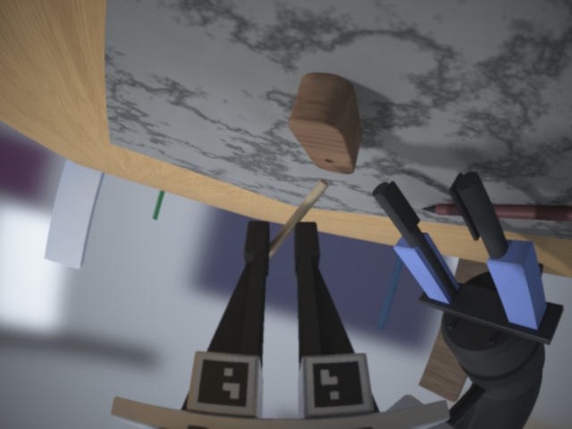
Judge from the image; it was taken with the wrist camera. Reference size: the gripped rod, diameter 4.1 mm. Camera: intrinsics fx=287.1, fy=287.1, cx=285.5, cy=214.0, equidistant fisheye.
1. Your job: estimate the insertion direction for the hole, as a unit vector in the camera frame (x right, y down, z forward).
[0.26, -0.96, 0.07]
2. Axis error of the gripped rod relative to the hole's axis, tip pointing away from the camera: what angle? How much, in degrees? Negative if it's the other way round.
-27
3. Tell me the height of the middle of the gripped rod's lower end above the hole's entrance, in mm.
11.1 mm
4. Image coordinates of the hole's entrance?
(329, 161)
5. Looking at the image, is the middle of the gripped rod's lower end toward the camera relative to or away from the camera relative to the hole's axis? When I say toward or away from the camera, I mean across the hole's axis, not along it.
toward
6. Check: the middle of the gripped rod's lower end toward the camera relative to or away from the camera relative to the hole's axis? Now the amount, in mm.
toward, 9.0 mm
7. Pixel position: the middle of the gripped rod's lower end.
(325, 181)
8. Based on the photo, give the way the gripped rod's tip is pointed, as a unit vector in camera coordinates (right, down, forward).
[0.56, -0.73, -0.39]
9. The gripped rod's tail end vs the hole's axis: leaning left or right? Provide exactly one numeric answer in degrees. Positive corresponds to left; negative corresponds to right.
23
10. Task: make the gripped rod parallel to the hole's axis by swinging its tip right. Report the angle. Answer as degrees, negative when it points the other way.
-23
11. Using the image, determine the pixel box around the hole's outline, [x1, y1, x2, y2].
[324, 159, 334, 163]
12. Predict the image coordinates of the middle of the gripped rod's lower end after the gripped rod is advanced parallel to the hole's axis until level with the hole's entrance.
(331, 154)
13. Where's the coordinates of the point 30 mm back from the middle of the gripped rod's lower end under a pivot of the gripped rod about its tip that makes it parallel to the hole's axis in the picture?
(304, 259)
